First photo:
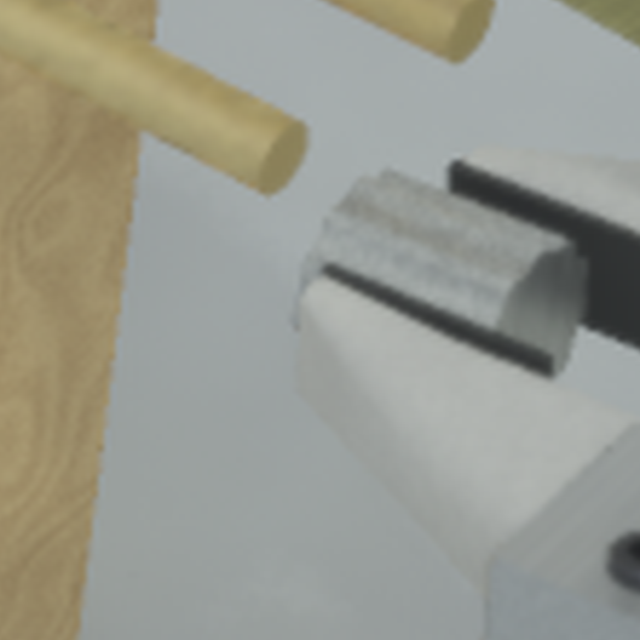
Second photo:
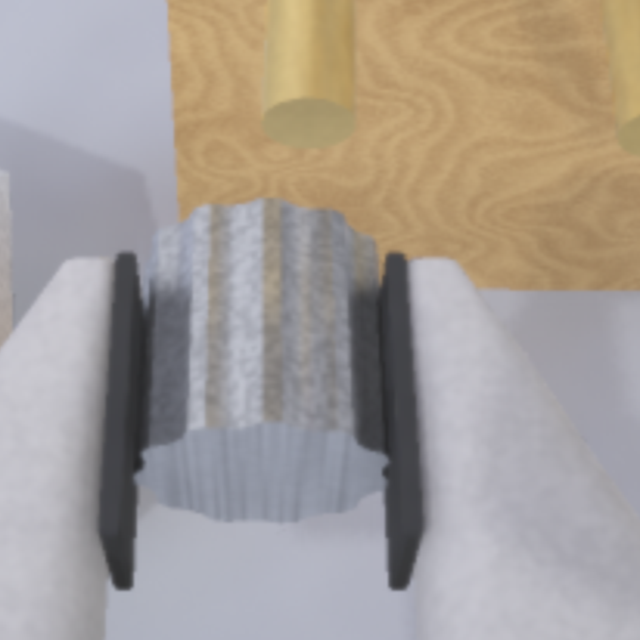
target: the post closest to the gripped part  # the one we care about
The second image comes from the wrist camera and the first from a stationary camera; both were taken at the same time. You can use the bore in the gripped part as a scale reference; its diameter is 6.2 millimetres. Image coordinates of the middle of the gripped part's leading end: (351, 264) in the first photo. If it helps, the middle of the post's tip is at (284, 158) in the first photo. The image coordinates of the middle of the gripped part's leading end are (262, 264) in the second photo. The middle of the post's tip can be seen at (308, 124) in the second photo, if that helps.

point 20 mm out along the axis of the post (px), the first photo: (523, 283)
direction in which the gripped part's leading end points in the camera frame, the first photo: [-0.73, -0.34, 0.60]
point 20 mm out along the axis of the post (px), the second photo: (301, 424)
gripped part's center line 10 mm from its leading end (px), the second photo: (262, 408)
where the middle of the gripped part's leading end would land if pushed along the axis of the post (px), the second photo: (267, 152)
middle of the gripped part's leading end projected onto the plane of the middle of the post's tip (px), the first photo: (256, 214)
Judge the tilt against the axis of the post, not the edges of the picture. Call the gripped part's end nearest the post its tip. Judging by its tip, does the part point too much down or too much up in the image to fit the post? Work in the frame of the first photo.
down
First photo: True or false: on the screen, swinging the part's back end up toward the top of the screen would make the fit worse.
True
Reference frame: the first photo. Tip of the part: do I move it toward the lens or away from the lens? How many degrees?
Toward the lens, 1.8°
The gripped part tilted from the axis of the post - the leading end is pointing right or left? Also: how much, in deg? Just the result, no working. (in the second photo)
2.1° left
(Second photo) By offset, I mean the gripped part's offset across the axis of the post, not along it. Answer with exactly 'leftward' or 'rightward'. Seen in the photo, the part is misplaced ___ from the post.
leftward
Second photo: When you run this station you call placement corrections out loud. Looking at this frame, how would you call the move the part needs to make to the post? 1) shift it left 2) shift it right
2
